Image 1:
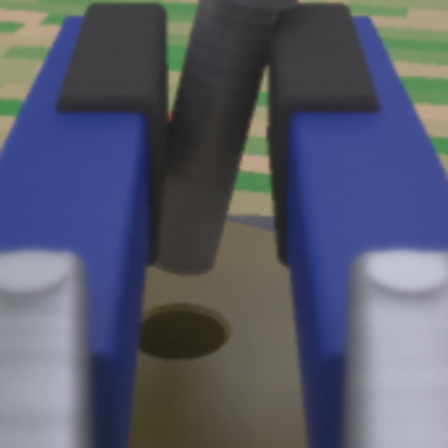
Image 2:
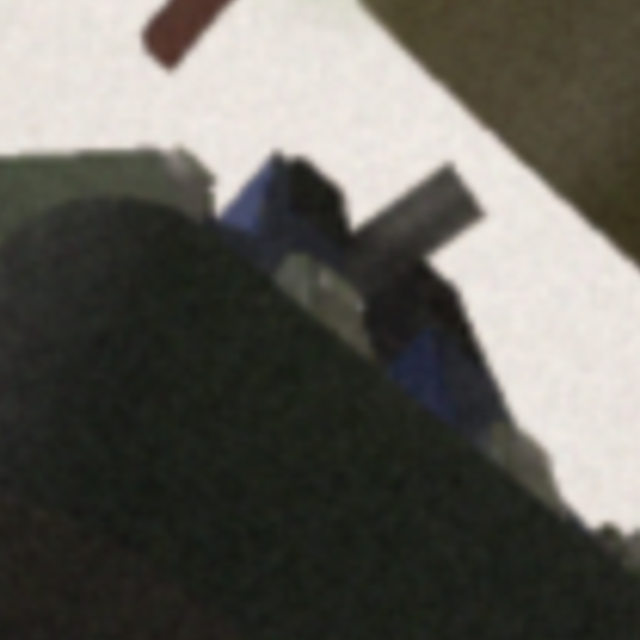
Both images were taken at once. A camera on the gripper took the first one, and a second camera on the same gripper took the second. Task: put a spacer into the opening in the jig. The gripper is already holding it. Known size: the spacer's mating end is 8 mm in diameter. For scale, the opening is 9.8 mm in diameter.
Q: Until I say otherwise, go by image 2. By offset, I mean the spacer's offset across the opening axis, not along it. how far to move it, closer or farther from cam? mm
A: closer, 1.8 mm

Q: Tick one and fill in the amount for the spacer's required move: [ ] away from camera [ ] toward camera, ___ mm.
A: Toward camera, 1.8 mm

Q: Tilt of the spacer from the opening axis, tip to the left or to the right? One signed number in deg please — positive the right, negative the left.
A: 12.7
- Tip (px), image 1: (177, 255)
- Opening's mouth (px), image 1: (179, 330)
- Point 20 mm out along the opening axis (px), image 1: (177, 156)
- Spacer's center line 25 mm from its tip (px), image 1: (232, 33)
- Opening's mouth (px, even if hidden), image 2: (515, 138)
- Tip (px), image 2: (468, 188)
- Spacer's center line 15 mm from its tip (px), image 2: (364, 262)
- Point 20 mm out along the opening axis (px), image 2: (400, 267)
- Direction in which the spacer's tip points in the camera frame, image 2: [0.81, -0.58, -0.08]
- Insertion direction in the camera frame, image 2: [0.66, -0.74, -0.13]
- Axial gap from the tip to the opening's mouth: 8.0 mm
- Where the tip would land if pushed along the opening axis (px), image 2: (514, 137)
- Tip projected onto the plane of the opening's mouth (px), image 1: (178, 321)

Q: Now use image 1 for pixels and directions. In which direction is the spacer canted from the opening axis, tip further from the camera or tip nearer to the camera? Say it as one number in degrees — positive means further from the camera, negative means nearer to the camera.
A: 0.5

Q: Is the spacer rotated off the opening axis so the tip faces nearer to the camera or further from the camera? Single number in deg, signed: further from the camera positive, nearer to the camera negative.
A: 0.5
